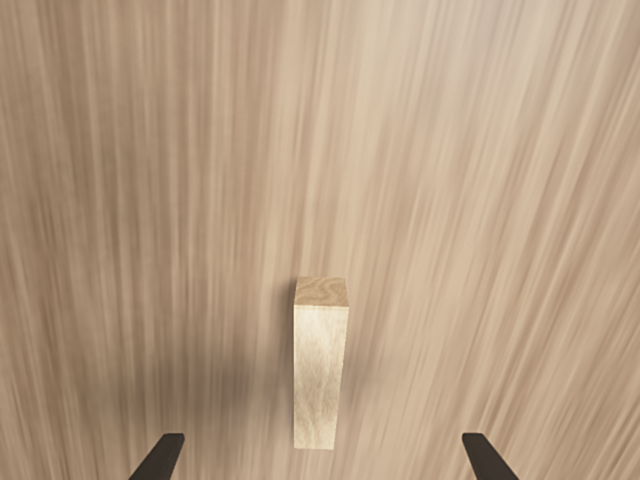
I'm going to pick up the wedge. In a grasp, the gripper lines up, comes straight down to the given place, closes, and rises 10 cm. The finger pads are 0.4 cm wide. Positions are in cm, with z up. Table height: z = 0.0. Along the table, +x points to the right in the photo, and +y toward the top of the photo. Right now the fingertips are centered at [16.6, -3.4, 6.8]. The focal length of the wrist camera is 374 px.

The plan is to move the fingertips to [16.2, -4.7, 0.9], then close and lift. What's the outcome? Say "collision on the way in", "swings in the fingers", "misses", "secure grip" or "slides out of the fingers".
secure grip

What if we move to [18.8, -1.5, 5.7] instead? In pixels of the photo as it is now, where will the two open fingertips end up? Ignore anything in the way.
[254, 367] and [524, 366]

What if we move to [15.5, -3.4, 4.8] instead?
[173, 391] and [413, 390]

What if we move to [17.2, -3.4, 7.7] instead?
[194, 463] and [493, 463]

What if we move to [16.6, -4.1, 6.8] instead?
[187, 452] and [458, 452]
